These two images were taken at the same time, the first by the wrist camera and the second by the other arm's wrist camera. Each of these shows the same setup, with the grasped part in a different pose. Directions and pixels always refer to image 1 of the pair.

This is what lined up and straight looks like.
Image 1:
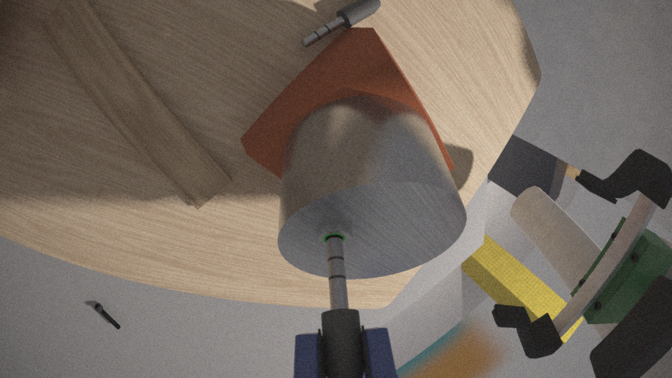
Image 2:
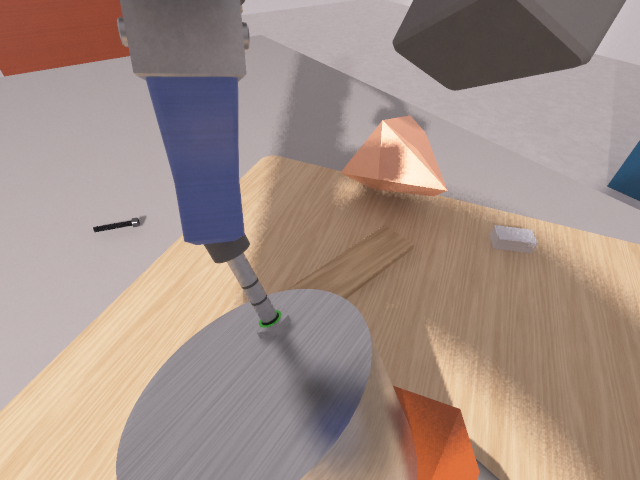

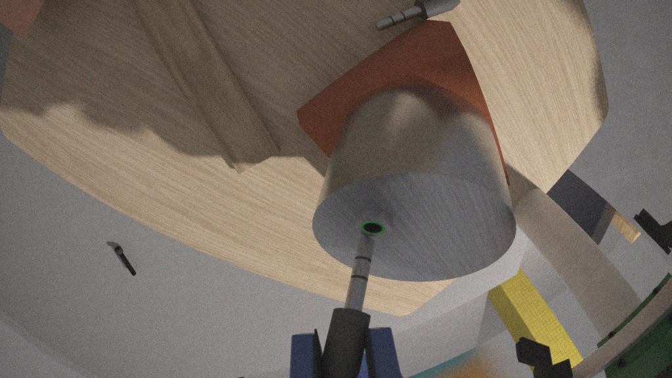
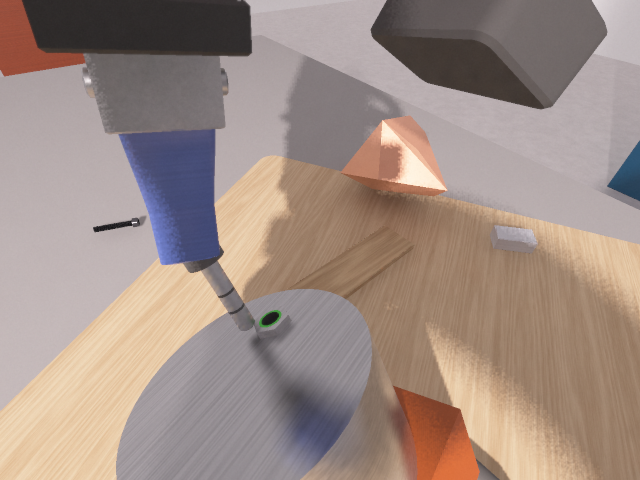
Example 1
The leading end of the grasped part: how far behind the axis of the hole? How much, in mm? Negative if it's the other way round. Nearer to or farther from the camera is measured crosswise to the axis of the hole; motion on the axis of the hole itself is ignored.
+8.5
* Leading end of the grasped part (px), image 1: (367, 239)
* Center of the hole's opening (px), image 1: (372, 227)
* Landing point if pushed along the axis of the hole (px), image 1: (367, 238)
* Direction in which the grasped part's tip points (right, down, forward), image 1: [0.21, -0.78, 0.59]

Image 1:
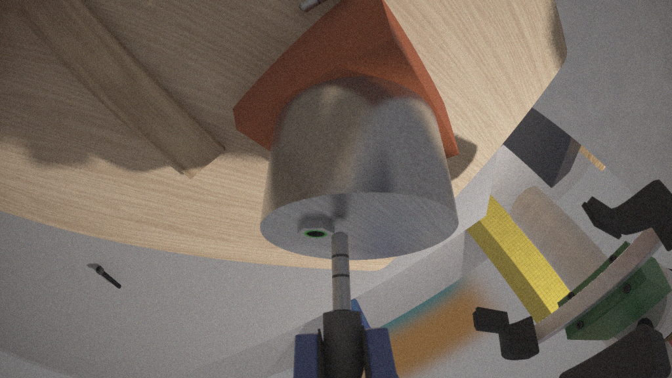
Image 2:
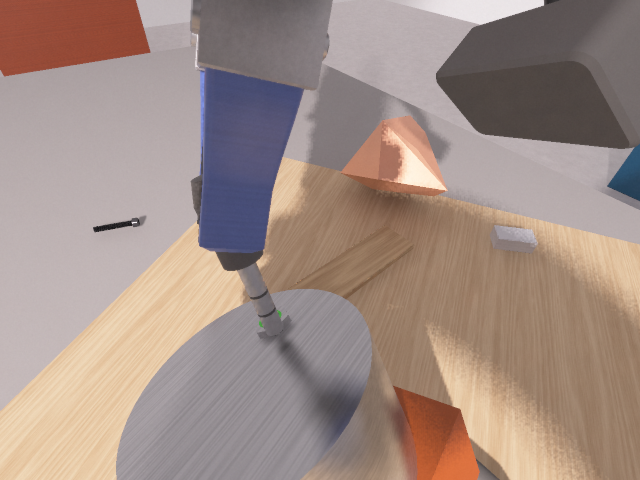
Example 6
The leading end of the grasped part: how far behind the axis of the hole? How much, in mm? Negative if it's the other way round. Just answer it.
-1.3
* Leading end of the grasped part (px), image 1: (339, 234)
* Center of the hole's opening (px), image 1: (315, 233)
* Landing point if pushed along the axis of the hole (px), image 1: (339, 233)
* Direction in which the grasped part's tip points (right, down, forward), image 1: [-0.03, -0.84, 0.53]

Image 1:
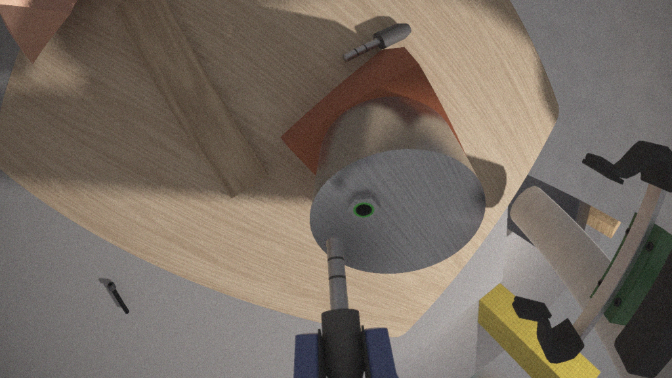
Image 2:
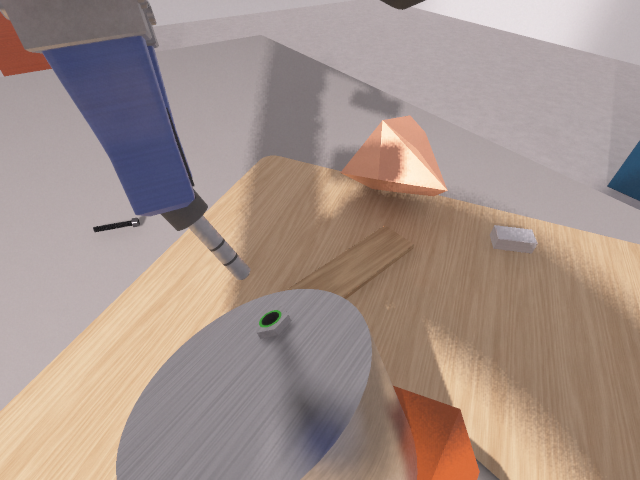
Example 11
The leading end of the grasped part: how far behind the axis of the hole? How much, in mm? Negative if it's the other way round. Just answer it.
+1.8
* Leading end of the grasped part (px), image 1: (334, 239)
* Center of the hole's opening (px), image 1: (363, 210)
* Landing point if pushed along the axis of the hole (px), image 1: (335, 212)
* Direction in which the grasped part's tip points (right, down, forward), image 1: [-0.08, -0.78, 0.63]

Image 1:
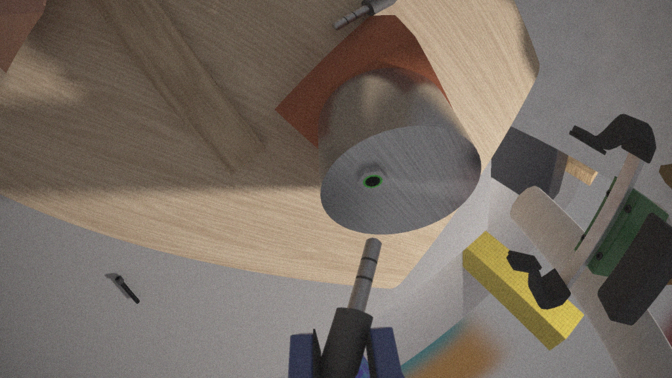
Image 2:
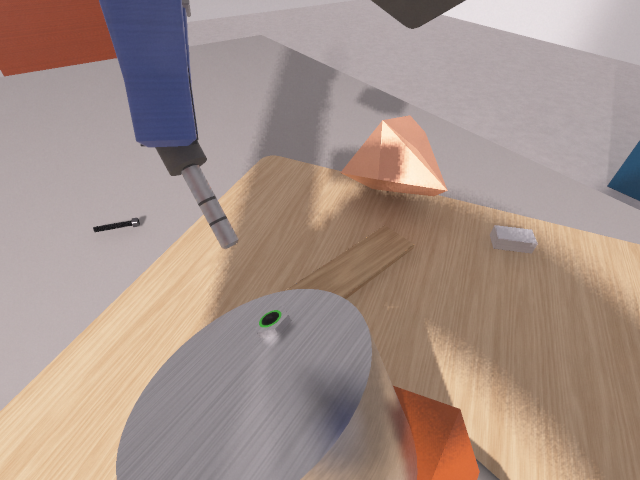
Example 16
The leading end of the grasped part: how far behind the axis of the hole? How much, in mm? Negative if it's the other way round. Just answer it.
-1.0
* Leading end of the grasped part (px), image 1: (374, 240)
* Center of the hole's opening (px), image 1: (372, 181)
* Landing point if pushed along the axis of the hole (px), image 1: (364, 181)
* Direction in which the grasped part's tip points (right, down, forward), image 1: [0.28, -0.76, 0.58]

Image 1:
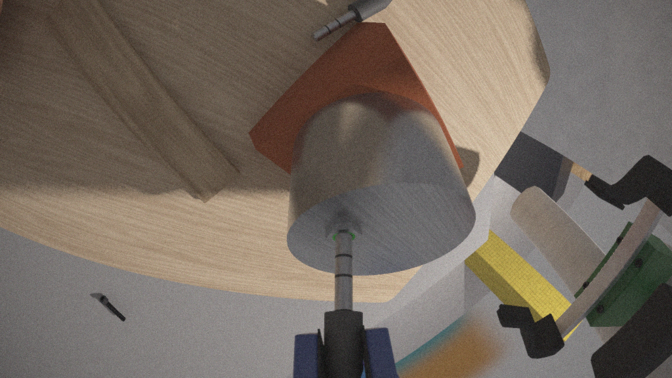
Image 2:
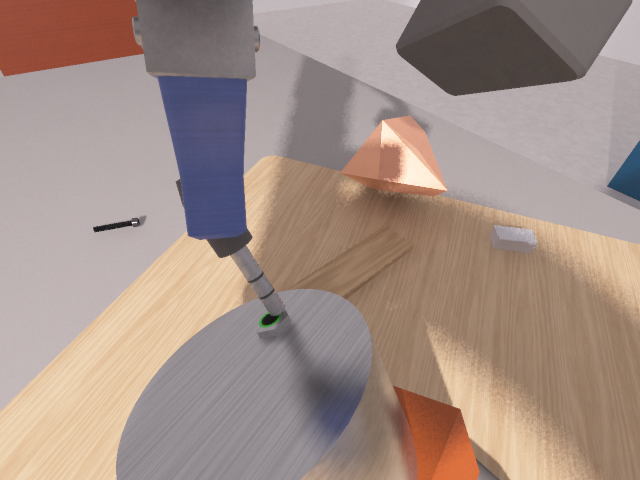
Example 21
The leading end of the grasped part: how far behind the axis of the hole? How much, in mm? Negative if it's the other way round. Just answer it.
-4.0
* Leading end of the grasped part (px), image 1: (343, 234)
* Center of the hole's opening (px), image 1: (343, 237)
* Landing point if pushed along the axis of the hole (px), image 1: (343, 232)
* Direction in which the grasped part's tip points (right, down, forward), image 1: [0.01, -0.84, 0.54]
